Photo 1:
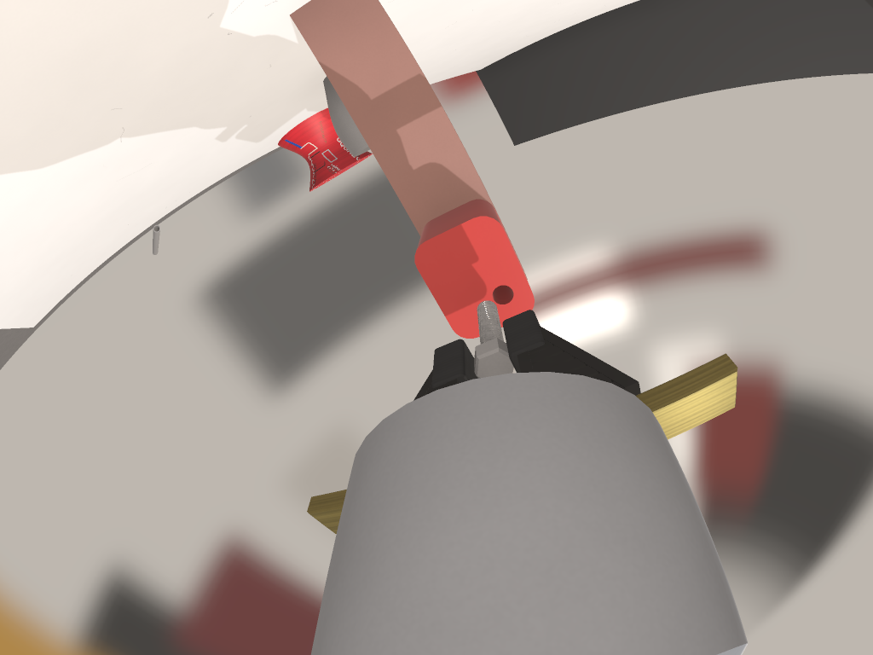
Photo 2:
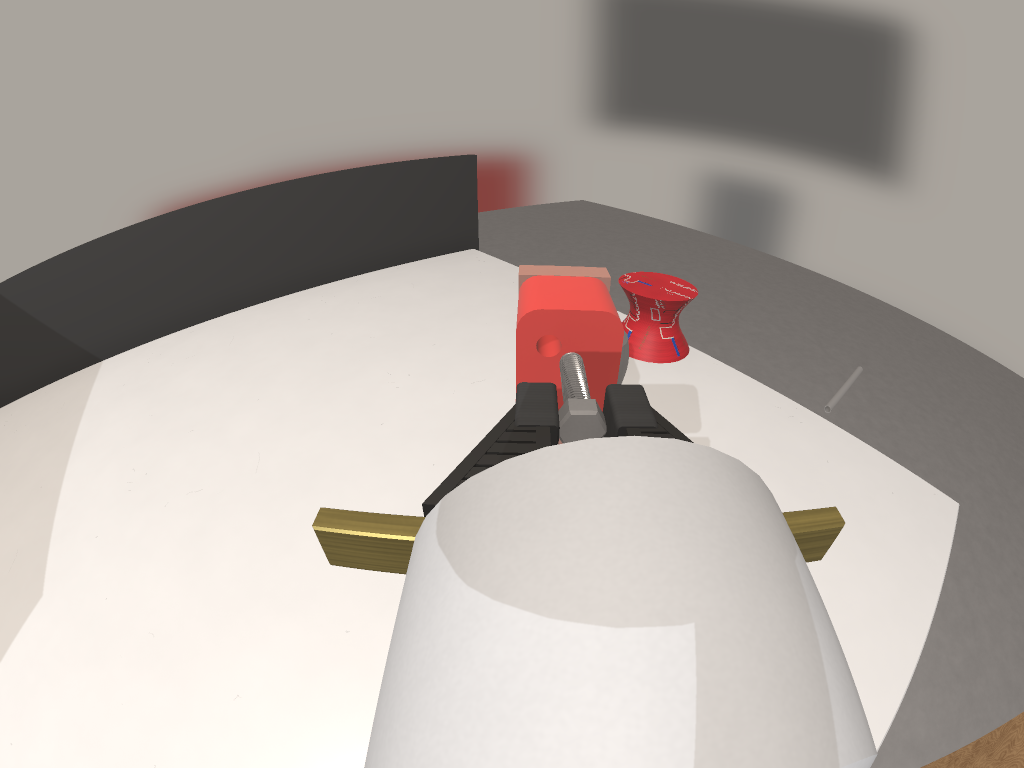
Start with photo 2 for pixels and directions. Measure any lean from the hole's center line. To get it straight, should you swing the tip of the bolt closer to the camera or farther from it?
closer

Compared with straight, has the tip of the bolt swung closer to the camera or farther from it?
farther

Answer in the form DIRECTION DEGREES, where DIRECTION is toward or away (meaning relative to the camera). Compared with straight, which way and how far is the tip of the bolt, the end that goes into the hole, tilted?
away 2

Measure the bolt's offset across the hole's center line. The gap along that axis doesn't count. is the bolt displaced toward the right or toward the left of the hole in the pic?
toward the right

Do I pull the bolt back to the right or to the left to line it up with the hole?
left

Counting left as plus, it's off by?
-7 mm

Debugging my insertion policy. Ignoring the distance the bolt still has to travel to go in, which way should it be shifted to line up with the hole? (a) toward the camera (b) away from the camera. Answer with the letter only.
a
